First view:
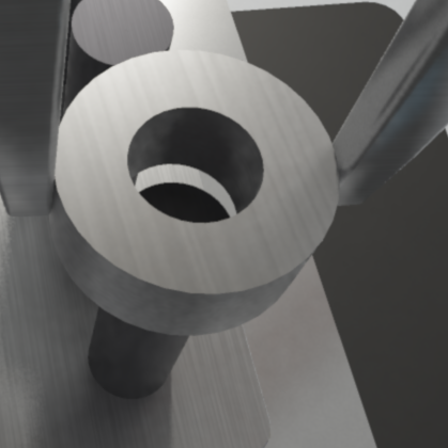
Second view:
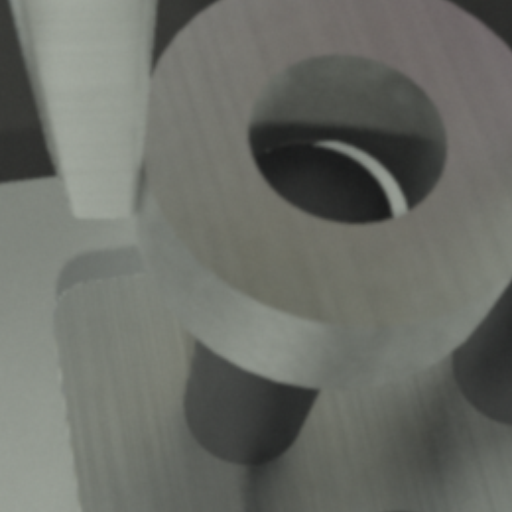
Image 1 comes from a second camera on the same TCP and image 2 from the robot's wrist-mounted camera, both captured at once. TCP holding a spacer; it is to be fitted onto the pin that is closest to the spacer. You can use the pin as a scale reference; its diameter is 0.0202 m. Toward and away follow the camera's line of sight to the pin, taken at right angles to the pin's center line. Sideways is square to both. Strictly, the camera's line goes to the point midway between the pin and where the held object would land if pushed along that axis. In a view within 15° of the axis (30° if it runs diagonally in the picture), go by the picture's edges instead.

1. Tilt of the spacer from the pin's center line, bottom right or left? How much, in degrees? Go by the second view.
0°

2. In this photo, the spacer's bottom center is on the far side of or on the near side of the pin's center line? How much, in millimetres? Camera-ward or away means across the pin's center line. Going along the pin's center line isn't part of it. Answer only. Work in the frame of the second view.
1.2 mm to the near side

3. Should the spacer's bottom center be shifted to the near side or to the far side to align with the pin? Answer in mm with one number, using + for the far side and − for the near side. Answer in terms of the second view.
1.2

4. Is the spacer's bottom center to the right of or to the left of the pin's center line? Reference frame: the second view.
Right

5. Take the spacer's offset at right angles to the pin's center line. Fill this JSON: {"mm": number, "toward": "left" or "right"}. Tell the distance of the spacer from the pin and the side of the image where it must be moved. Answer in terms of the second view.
{"mm": 1.0, "toward": "left"}
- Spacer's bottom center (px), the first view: [175, 216]
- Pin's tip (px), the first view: [176, 232]
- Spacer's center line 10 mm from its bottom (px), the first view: [186, 187]
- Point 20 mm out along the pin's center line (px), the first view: [198, 174]
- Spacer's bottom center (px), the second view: [319, 215]
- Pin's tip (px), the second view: [309, 215]
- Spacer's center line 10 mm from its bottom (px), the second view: [334, 172]
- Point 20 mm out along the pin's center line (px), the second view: [339, 127]
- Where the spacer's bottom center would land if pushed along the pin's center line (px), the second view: [314, 227]
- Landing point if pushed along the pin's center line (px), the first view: [172, 224]
